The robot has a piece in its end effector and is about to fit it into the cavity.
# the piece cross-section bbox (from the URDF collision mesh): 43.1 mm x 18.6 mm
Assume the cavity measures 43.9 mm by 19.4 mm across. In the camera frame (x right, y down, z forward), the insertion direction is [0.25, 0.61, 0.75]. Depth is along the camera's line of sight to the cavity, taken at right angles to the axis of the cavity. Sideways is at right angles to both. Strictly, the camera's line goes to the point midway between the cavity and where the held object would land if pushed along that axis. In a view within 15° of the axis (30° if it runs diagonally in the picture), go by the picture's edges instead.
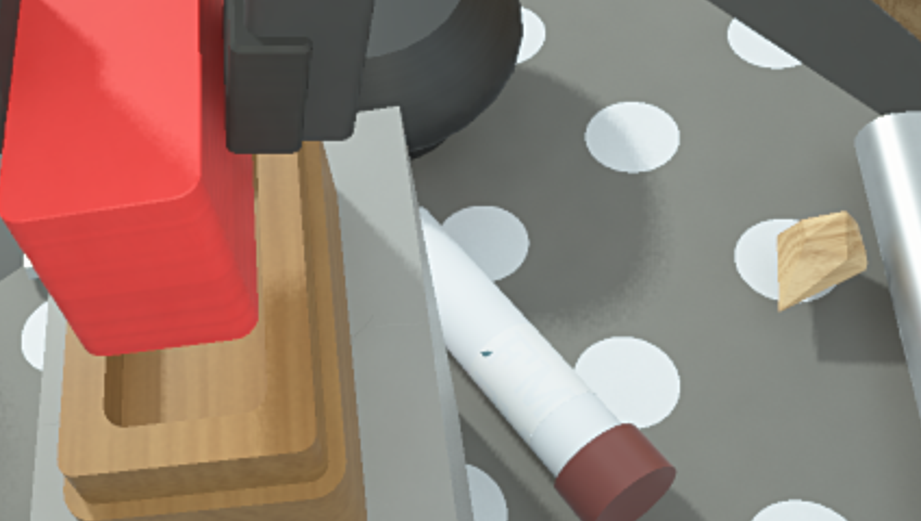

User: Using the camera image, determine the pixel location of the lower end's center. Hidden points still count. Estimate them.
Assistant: [170, 177]
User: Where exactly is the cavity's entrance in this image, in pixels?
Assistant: [184, 258]
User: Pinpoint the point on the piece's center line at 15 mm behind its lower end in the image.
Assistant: [133, 92]
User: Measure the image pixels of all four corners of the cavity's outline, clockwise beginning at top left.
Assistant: [115, 133], [254, 110], [268, 410], [102, 430]
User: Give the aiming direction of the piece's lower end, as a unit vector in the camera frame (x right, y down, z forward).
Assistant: [0.24, 0.61, 0.75]
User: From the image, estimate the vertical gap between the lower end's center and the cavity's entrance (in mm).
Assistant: 19
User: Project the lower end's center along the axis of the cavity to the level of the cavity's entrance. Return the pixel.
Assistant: [211, 269]
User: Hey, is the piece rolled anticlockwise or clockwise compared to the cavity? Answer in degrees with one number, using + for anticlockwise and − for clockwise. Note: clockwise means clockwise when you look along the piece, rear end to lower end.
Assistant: 0
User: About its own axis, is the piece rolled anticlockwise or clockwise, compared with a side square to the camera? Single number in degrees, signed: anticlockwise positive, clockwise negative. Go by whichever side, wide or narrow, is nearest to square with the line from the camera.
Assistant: -19
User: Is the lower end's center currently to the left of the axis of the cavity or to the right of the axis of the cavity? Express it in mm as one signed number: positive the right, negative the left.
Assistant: +2
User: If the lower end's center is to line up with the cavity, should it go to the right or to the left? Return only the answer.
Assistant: Left
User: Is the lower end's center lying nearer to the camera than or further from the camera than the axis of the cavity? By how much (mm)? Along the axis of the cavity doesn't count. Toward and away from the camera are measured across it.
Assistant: 3 mm nearer
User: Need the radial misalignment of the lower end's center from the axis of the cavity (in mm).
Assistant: 4
